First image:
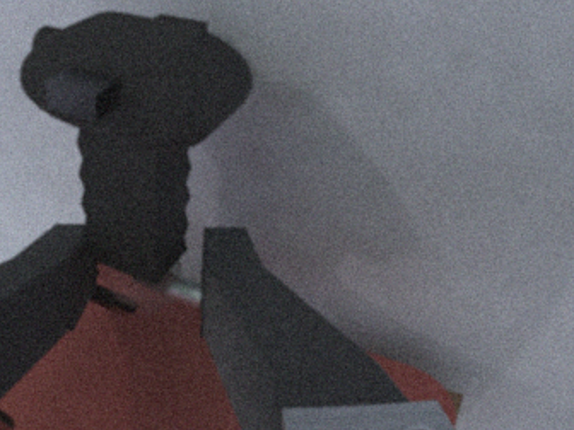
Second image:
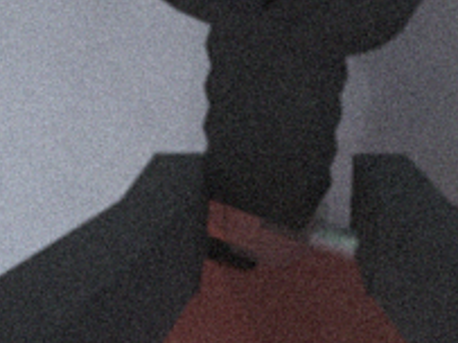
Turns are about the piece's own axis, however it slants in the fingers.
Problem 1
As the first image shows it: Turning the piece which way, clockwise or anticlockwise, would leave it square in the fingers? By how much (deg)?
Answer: 26 degrees anticlockwise
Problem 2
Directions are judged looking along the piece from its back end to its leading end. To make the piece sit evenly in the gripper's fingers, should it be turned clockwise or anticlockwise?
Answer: Anticlockwise
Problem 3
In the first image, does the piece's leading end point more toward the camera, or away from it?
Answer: Away
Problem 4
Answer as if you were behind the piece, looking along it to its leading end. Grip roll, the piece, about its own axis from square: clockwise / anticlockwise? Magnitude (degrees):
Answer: 26 degrees clockwise
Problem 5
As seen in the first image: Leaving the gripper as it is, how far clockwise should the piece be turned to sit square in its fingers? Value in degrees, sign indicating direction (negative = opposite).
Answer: -26
